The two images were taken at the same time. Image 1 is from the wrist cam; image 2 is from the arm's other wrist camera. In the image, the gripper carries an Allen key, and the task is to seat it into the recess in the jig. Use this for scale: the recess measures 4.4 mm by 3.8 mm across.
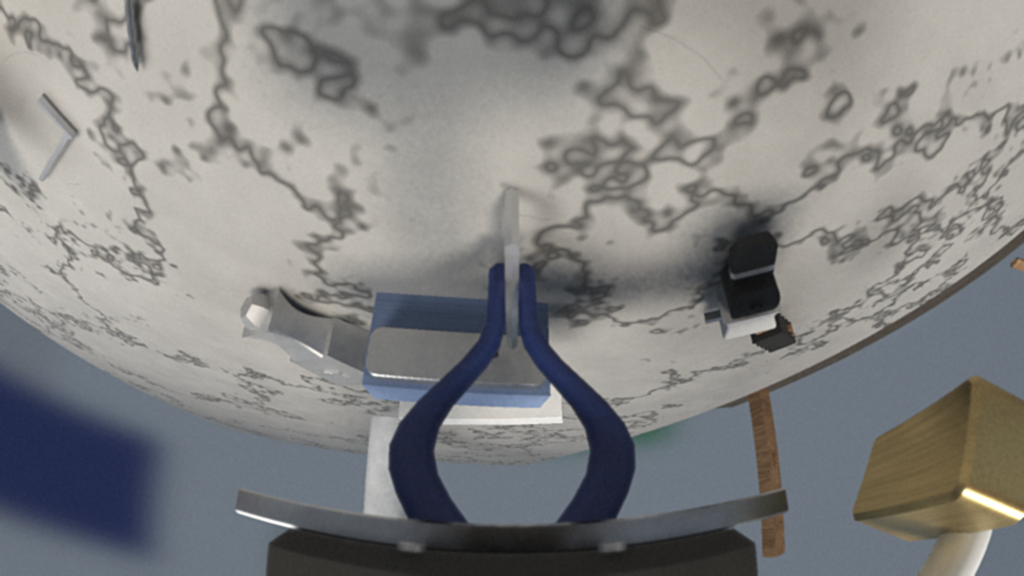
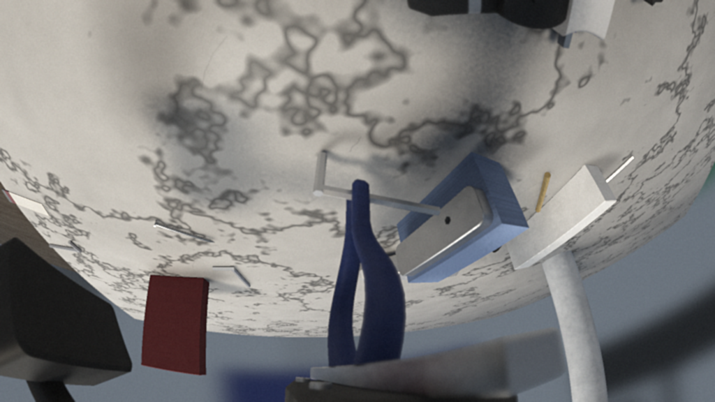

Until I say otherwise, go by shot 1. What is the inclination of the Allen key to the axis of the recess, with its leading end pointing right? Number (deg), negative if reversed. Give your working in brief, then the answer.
Leading end at [512, 344]
50 mm back along its center line: [512, 246]
If it were straight, that would be at [537, 267]
The difference has a component of 30.5 px left
At about 4.25 px/mm, that's 30.5 / 4.25 = 7.2 mm
Its back end leans asin(7.2 / 50) = 8° that way, so its leading end points right
So: 8

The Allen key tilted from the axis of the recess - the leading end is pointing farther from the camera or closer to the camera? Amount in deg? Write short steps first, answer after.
If it were straight, the Allen key would be seen about 22° from end-on
It's seen about 28° from end-on
Its back end leans 28 - 22 = 6° farther from the camera, so its leading end points closer to the camera
So: closer, 6 degrees

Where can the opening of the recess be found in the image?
[493, 353]

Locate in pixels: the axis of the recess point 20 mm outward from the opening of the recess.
[498, 332]

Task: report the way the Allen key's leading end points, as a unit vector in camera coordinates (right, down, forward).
[0.00, 0.59, 0.81]

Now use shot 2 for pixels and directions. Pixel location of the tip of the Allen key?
[438, 211]

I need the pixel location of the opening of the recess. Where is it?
[447, 220]

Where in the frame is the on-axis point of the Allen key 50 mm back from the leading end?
[322, 189]

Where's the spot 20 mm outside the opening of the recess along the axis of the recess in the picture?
[413, 215]

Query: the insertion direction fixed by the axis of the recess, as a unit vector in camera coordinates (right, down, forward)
[0.91, 0.14, 0.40]

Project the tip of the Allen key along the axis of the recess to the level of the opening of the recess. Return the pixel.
[455, 214]

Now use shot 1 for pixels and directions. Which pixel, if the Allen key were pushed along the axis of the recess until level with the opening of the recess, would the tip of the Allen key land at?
[508, 354]
